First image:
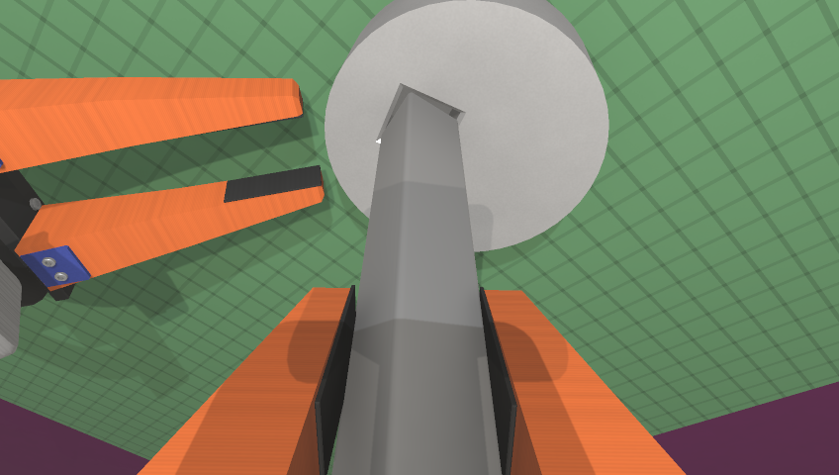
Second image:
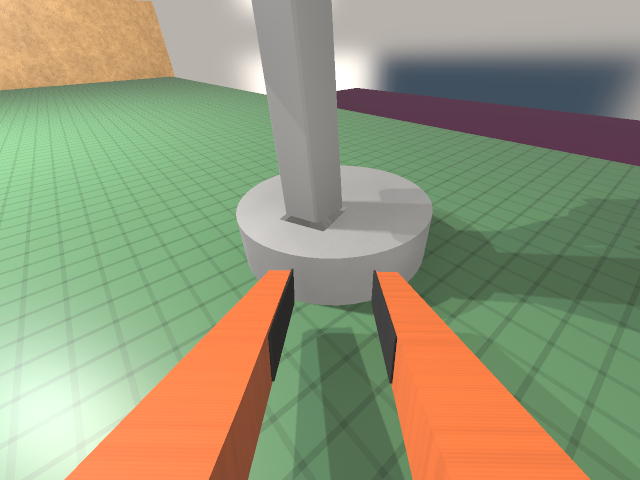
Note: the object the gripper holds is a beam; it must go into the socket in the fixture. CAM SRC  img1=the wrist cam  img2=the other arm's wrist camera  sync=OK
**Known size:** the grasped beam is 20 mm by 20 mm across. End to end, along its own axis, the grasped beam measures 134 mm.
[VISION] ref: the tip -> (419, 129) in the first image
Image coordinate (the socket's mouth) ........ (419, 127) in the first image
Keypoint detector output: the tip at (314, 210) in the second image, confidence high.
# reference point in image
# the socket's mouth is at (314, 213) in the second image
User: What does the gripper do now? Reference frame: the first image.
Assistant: Tilt the beam's back end 5° left and 4° away from the camera, pivoting on its tip. Roll it 9° counterclockwise, as seen from its back end. Then guide it straight in.
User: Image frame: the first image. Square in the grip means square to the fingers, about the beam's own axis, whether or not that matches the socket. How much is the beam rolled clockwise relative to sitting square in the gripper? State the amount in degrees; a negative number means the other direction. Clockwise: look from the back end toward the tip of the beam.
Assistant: 32
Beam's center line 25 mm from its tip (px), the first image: (418, 166)
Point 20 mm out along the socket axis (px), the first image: (413, 158)
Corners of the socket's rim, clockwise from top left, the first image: (402, 88), (460, 114), (434, 162), (380, 139)
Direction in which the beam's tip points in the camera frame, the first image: [0.01, -0.63, 0.78]
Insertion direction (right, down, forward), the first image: [0.10, -0.66, 0.74]
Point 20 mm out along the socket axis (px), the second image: (311, 173)
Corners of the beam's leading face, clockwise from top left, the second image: (284, 213), (312, 200), (343, 207), (316, 223)
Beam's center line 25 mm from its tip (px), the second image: (308, 157)
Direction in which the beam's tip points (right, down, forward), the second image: [0.07, 0.86, 0.51]
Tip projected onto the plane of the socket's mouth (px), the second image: (314, 213)
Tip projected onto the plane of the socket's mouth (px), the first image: (419, 127)
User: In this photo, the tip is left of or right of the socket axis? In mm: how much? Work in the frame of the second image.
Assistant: Right, 0.1 mm
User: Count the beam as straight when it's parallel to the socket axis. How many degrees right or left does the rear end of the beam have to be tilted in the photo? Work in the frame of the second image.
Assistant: 2° right.
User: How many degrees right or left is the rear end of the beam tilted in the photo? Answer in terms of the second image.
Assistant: 2° left.
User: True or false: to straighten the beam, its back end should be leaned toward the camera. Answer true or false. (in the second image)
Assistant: true
